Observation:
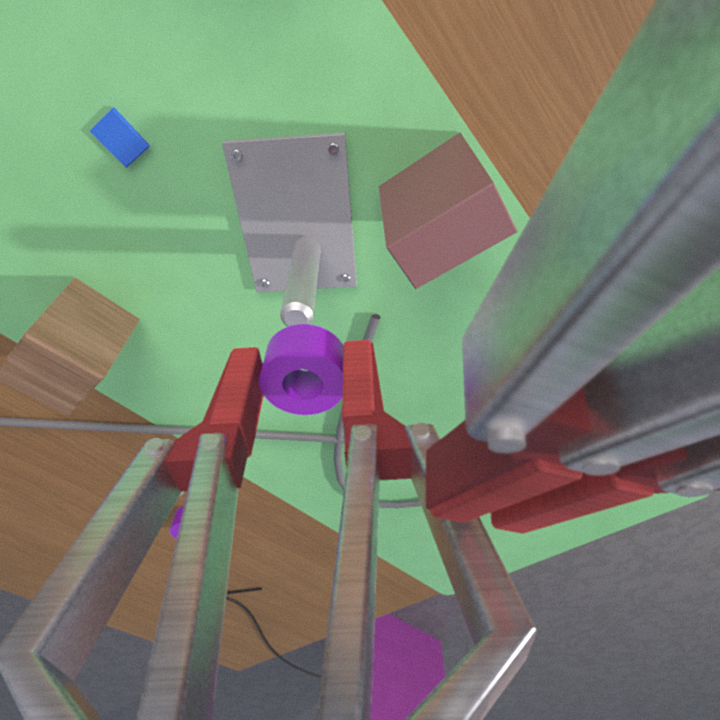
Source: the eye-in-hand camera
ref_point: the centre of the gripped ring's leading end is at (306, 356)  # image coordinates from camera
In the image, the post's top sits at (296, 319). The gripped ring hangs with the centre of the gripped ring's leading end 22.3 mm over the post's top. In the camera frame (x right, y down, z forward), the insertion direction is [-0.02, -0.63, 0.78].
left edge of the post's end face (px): (284, 317)
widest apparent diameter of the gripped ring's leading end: 80 px
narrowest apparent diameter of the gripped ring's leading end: 62 px
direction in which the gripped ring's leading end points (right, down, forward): [-0.02, -0.62, 0.78]
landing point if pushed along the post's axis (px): (310, 319)
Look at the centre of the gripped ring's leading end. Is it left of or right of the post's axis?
right
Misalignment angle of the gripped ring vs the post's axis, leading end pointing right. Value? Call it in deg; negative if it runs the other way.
0
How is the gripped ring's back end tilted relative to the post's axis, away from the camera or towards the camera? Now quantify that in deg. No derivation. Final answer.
0°
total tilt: 0°
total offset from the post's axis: 5.6 mm
